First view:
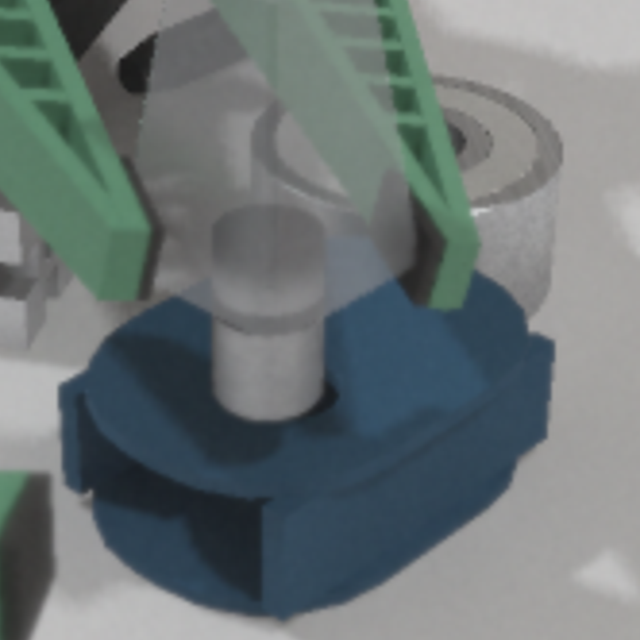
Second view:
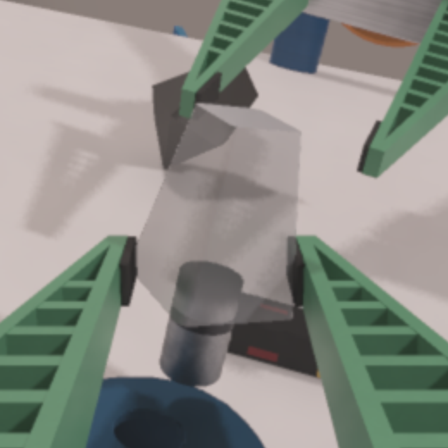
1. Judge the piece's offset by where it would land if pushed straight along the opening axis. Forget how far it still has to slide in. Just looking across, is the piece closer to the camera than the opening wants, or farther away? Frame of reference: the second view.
farther away
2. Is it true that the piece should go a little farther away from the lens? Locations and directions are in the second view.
No
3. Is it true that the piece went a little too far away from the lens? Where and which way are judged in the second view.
Yes
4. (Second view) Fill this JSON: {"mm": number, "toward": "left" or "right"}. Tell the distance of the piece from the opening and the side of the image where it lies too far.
{"mm": 4.5, "toward": "right"}
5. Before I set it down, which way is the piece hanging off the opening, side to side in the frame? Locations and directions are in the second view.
Right
